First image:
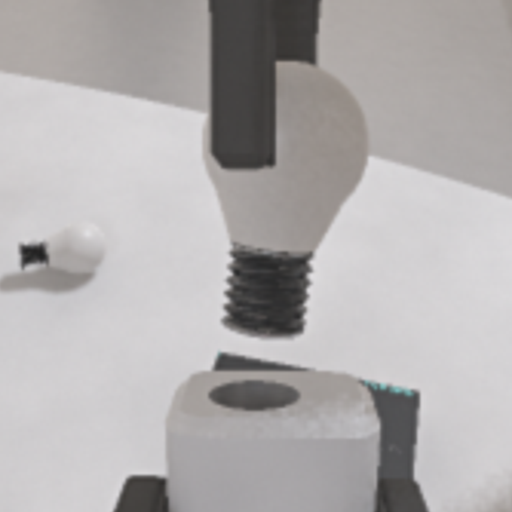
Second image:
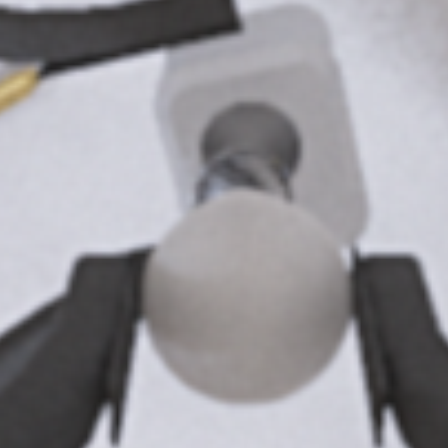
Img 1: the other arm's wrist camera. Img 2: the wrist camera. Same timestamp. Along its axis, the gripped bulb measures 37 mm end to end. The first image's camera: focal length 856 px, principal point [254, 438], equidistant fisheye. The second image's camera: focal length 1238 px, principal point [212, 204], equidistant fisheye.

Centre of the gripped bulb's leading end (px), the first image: [262, 328]
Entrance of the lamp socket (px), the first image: [254, 394]
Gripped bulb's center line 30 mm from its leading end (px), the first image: [289, 112]
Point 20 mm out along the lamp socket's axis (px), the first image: [254, 257]
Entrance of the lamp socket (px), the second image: [251, 149]
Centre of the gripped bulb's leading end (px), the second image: [242, 188]
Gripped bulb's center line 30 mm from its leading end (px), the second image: [248, 323]
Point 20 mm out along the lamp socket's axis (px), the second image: [251, 206]
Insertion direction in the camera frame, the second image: [0.03, -0.37, 0.93]
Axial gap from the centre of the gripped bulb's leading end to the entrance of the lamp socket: 0.010 m
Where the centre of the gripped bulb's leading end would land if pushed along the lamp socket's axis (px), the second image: [243, 160]
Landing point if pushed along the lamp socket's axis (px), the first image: [262, 397]
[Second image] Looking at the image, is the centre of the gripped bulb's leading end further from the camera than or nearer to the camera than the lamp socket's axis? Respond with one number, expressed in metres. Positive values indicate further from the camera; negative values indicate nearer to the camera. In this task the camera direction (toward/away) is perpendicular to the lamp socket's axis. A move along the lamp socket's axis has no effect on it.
0.001
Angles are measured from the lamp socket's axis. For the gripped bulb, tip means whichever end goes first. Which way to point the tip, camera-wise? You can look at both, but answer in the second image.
Away from the camera.
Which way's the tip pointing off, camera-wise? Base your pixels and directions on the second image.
Toward the camera.
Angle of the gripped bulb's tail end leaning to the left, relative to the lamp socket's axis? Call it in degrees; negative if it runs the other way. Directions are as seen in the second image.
-1
